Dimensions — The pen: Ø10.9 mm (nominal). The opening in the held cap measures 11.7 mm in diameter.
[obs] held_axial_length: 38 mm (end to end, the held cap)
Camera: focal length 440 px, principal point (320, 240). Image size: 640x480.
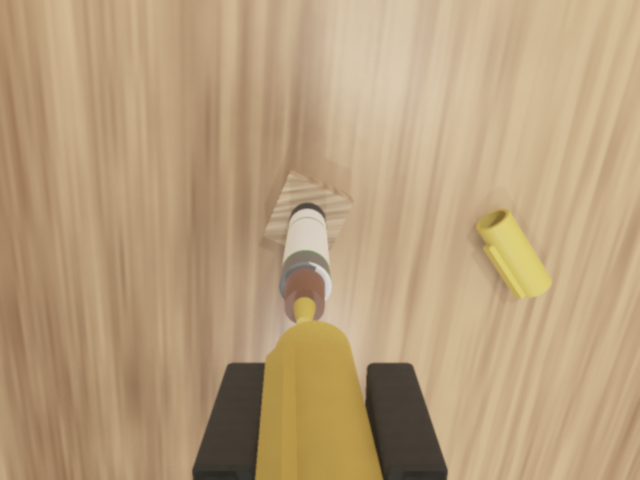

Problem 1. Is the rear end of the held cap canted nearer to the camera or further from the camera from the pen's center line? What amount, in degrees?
0 degrees

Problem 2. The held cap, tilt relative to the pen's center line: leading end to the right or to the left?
left

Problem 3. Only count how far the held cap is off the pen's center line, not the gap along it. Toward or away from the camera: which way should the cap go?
Away from the camera
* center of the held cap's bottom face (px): (312, 354)
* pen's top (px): (303, 323)
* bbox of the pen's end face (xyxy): [296, 316, 311, 329]
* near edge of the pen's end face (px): (304, 316)
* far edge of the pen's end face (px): (303, 329)
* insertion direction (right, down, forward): [-0.02, -0.33, 0.94]
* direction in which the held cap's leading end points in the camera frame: [-0.07, -0.32, 0.94]
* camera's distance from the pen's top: 10.1 cm
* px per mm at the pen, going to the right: 4.4
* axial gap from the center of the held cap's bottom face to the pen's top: 14.5 mm
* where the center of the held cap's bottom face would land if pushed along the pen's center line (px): (312, 317)
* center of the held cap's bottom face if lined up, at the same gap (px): (302, 361)
